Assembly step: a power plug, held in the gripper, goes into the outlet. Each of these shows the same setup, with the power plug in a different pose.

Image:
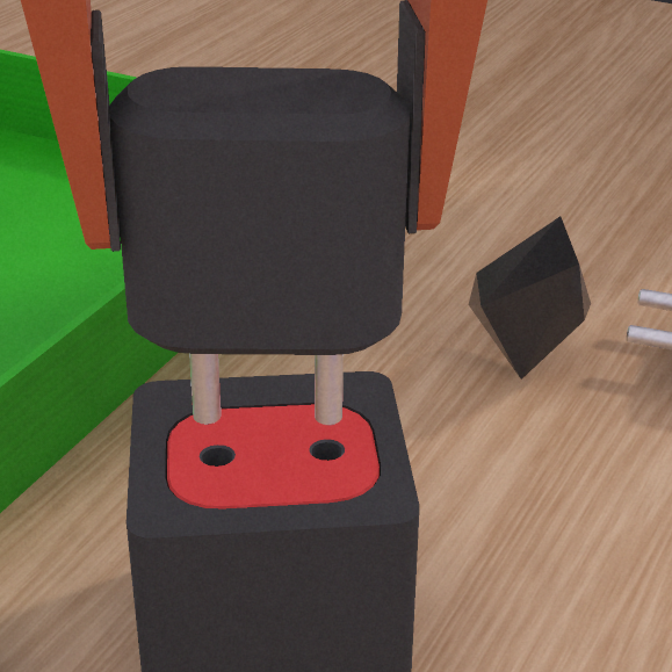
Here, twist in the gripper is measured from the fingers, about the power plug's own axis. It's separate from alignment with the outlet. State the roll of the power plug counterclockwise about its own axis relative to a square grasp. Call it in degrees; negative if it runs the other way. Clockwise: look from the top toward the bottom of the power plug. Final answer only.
-8
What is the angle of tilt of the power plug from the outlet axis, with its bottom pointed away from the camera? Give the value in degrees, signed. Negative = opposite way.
0
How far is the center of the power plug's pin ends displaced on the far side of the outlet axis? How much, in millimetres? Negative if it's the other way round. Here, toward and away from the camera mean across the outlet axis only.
-15.1
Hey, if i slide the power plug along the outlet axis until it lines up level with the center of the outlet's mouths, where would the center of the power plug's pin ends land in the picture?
[270, 507]
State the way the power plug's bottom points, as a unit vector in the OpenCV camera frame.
[-0.03, 0.83, 0.56]

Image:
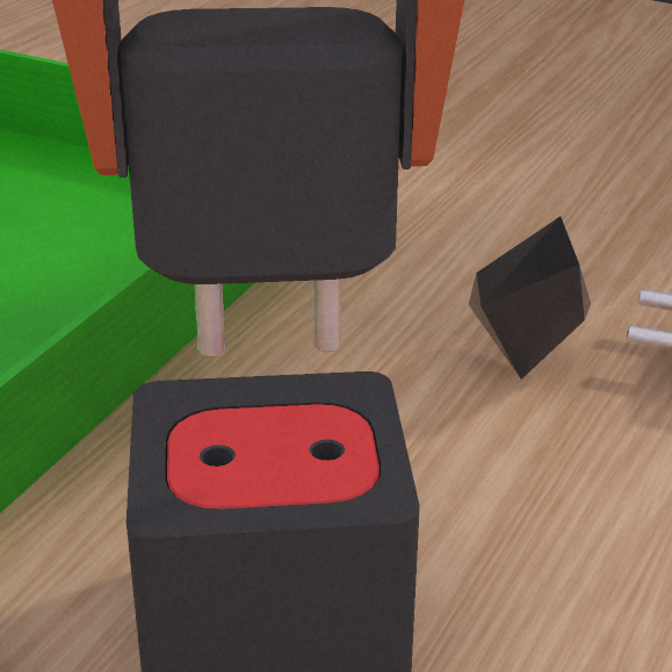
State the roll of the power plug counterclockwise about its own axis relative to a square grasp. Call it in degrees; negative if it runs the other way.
0
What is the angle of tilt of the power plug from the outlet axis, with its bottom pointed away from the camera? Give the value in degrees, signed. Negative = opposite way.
0
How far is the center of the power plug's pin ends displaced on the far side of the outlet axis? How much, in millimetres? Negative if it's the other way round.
0.0
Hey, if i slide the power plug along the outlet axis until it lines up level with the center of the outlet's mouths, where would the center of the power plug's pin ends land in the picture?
[272, 452]
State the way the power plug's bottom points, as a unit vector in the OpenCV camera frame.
[-0.02, 0.83, 0.55]

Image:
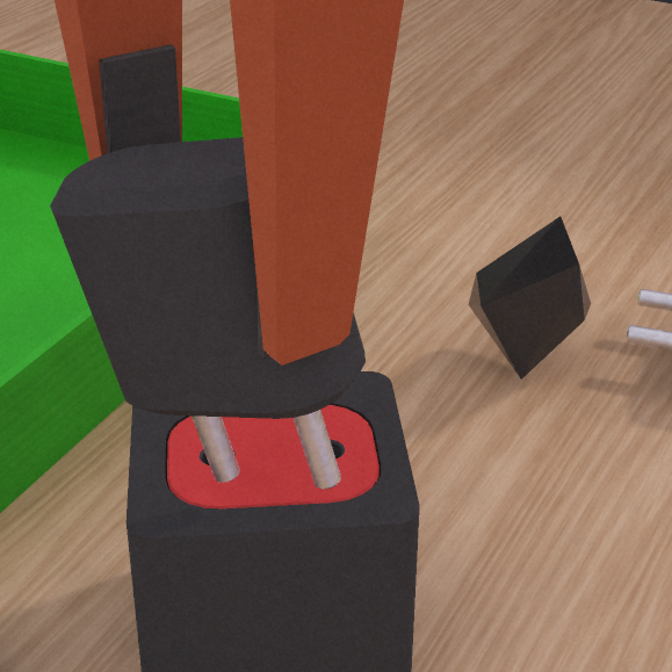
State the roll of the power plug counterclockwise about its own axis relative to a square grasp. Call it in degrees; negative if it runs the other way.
29
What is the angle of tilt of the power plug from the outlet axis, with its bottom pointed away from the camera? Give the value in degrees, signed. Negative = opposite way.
-6
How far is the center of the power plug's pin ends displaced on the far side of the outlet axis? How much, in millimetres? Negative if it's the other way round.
-18.1
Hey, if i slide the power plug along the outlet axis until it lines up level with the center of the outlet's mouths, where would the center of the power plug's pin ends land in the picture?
[278, 518]
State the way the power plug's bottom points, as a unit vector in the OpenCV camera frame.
[0.24, 0.85, 0.47]

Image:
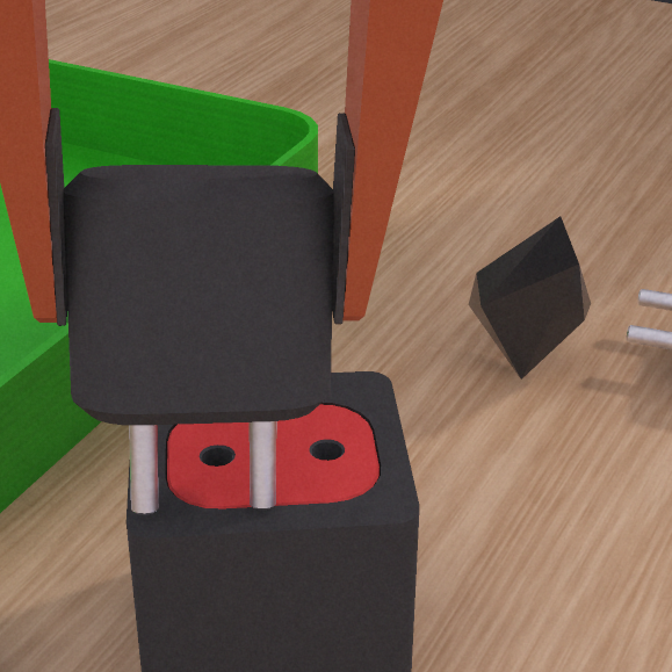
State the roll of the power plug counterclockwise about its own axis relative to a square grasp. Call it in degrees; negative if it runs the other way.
1
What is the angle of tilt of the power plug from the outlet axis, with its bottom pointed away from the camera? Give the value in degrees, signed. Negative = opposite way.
-17
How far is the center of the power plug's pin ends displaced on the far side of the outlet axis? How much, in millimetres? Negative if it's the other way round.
-15.9
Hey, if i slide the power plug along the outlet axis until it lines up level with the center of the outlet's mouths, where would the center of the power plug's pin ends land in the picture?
[204, 514]
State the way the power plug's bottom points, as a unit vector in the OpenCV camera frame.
[-0.03, 0.96, 0.28]
